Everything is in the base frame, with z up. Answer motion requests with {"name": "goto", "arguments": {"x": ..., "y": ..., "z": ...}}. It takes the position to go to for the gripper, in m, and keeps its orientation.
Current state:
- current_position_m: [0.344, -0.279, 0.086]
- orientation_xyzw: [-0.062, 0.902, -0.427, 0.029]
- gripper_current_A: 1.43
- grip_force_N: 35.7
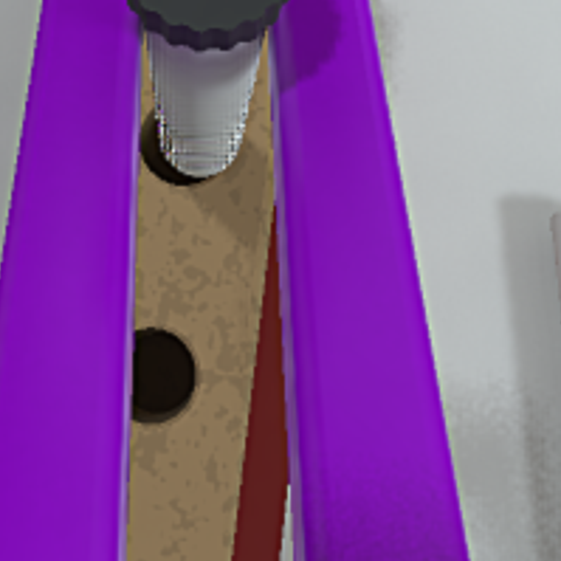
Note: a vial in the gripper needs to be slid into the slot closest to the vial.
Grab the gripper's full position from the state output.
[0.344, -0.279, 0.086]
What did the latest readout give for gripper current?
1.43 A
